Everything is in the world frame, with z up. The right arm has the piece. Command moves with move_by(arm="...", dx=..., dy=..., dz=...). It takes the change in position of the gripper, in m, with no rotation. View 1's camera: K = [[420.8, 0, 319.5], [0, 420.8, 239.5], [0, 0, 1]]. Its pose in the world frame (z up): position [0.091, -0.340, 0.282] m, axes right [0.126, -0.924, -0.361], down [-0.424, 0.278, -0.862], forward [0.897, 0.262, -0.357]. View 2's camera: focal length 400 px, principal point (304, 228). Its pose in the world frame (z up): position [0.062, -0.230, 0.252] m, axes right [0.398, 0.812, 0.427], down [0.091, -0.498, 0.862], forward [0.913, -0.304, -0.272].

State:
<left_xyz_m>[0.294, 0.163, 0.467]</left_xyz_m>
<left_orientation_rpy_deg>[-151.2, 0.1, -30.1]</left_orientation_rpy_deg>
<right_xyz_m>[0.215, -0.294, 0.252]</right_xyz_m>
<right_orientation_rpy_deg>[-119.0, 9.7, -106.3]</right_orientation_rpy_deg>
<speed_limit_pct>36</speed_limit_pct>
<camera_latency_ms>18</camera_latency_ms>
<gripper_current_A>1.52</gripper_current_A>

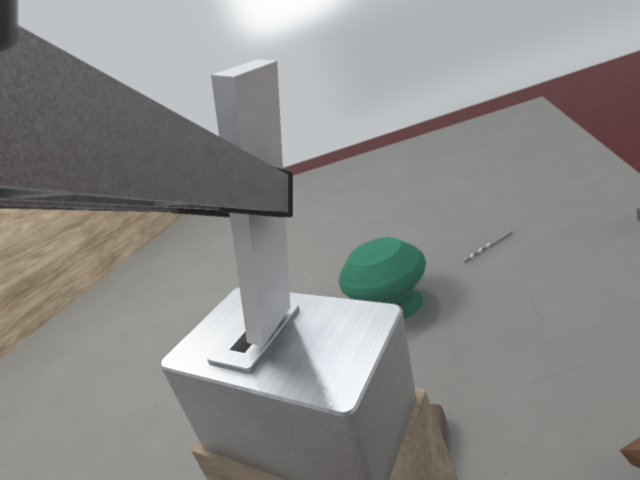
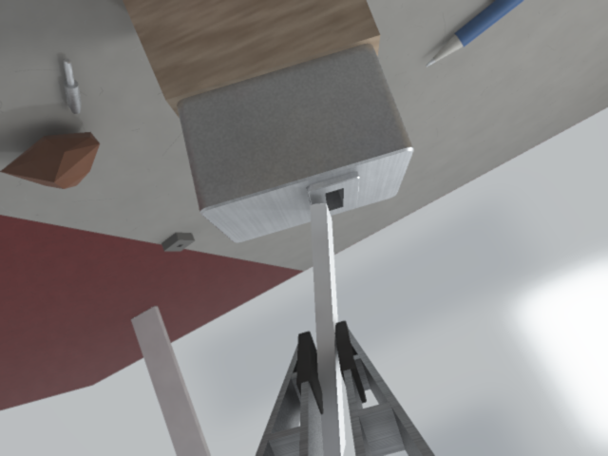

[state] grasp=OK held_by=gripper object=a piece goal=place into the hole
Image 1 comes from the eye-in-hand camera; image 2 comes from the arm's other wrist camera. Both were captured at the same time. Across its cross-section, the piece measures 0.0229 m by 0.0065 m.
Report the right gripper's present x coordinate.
0.215 m
